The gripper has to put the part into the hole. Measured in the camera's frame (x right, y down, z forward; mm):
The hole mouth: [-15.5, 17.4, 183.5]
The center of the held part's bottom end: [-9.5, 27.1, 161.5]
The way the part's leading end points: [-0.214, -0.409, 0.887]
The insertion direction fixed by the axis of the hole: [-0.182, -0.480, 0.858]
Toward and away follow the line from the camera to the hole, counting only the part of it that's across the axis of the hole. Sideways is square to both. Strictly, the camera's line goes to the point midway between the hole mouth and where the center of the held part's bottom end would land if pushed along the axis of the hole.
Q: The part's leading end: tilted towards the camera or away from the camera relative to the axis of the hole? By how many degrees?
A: away, 4.1°
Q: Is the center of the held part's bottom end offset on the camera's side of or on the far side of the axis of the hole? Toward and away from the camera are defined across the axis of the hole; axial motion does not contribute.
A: camera's side
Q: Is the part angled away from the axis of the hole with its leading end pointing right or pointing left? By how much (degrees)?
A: left, 2.4°
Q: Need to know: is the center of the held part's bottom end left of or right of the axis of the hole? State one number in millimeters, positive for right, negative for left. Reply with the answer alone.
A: 2
